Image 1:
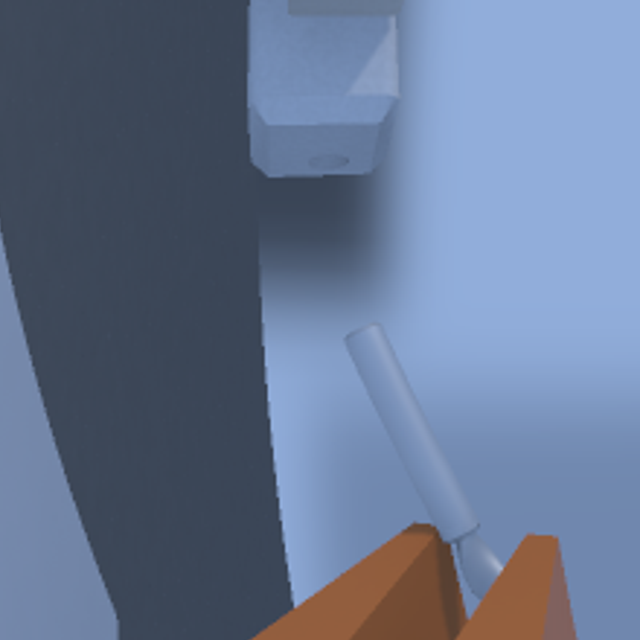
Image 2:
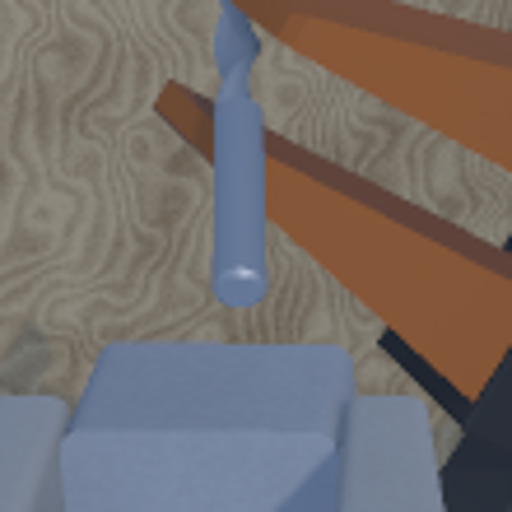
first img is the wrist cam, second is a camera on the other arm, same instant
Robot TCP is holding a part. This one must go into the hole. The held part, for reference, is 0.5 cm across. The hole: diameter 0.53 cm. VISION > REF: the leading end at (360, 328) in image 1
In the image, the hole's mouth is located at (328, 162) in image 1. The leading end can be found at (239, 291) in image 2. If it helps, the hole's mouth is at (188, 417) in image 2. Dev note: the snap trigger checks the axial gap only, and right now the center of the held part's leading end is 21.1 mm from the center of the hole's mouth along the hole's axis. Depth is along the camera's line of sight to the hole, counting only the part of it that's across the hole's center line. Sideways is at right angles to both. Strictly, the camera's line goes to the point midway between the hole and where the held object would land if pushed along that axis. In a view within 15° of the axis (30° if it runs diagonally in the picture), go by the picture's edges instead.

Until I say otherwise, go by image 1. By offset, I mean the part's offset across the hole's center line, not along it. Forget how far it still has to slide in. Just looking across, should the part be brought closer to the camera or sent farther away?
farther away
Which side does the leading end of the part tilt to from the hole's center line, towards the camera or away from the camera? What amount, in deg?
8° towards
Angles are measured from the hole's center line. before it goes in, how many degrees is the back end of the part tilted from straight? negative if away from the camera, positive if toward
-8°
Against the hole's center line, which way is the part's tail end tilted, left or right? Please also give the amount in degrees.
19° right
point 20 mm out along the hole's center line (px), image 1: (340, 324)
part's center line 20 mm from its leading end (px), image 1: (437, 486)
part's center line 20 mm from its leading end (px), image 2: (238, 153)
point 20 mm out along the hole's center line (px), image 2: (220, 318)
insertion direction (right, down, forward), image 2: [-0.03, 0.43, -0.90]
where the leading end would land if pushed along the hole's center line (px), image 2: (208, 393)
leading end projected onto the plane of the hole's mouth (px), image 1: (347, 156)
